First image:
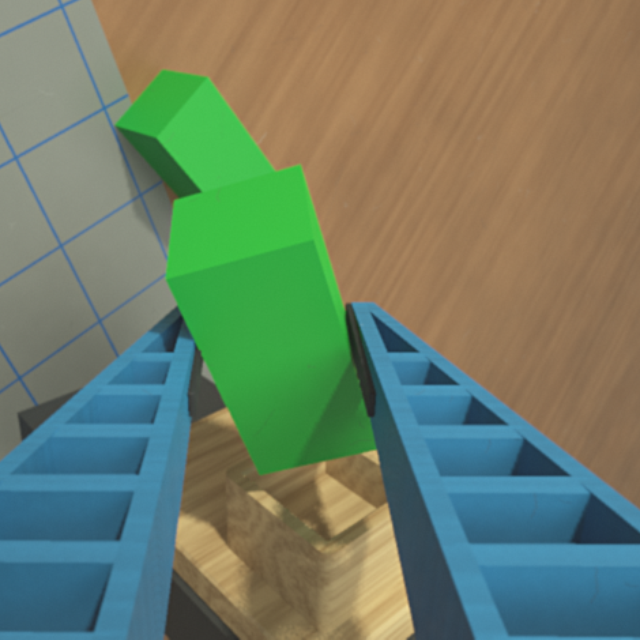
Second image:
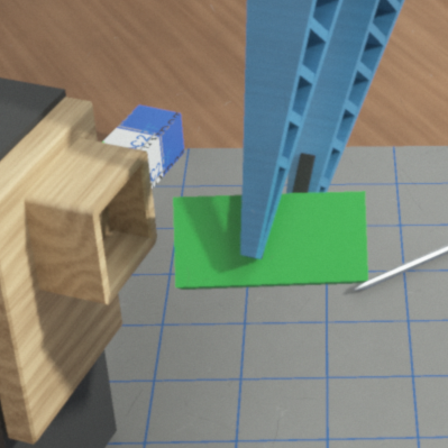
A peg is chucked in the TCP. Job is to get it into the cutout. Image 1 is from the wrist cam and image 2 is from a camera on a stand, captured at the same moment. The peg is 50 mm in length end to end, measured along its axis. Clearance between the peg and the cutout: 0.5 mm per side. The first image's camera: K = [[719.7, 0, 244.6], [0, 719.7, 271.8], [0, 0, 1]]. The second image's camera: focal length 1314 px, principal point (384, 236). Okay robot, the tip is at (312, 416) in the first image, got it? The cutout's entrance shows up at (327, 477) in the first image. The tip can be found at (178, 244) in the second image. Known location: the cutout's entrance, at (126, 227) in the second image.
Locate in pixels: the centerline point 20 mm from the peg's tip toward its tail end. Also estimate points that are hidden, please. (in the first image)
(286, 346)
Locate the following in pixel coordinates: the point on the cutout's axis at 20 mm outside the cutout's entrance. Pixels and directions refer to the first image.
(331, 395)
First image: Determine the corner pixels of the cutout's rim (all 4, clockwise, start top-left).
(244, 473), (327, 429), (411, 482), (327, 538)
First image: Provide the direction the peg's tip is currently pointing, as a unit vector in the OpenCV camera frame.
[0.30, 0.76, 0.57]
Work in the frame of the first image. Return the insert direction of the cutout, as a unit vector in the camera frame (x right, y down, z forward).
[0.01, 0.92, 0.39]
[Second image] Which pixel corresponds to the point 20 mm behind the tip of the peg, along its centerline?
(253, 242)
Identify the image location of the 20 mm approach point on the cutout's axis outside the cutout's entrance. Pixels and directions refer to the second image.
(195, 241)
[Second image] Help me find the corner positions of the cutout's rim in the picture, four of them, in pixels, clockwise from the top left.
(142, 165), (151, 238), (111, 290), (100, 215)
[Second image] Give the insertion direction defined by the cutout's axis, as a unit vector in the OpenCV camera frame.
[-0.95, -0.19, 0.23]
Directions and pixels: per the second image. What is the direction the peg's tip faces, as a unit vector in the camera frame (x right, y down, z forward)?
[-1.00, 0.03, -0.07]
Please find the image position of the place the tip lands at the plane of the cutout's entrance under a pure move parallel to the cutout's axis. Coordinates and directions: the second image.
(130, 235)
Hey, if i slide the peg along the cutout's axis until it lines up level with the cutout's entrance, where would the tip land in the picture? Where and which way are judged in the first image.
(310, 472)
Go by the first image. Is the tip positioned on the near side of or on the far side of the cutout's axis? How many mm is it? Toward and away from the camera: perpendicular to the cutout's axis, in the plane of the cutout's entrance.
1.5 mm to the far side
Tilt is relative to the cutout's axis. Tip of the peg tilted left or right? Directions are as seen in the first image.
Right
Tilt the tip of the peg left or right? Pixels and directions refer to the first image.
Left
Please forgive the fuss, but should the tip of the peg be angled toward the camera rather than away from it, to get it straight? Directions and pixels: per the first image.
Yes
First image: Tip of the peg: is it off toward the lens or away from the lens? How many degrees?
Away from the lens, 16.0°
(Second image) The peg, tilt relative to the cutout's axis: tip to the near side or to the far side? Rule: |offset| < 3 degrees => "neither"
near side
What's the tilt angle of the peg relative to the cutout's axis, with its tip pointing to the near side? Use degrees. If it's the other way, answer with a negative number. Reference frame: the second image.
17.4
